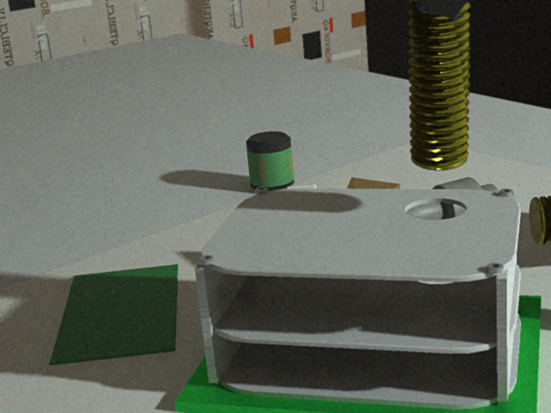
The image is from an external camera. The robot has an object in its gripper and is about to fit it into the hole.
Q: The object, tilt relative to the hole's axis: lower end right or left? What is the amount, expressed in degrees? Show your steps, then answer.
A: Lower end at [439, 159]
30 mm back along its center line: [439, 76]
If it were straight, that would be at [436, 72]
The difference has a component of 2.2 px right
At about 3.09 px/mm, that's 2.2 / 3.09 = 0.7 mm
Its top leans asin(0.7 / 30) = 1° that way, so its lower end points left
Answer: left, 1 degree
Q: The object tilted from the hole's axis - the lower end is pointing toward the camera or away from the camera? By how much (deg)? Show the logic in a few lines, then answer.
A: Lower end at [439, 159]
30 mm back along its center line: [439, 76]
If it were straight, that would be at [436, 72]
The difference has a component of 2.8 px toward the camera
At about 0.7 px/mm, that's 2.8 / 0.7 = 4.0 mm
Its top leans asin(4.0 / 30) = 8° that way, so its lower end points away from the camera
Answer: away, 8 degrees
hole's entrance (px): [435, 208]
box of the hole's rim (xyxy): [405, 198, 466, 220]
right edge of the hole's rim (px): [466, 207]
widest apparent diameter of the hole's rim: 62 px
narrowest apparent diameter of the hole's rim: 22 px
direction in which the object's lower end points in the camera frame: [0.08, 0.88, 0.47]
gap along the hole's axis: 18.6 mm
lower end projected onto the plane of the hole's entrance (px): [440, 210]
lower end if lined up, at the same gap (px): [434, 158]
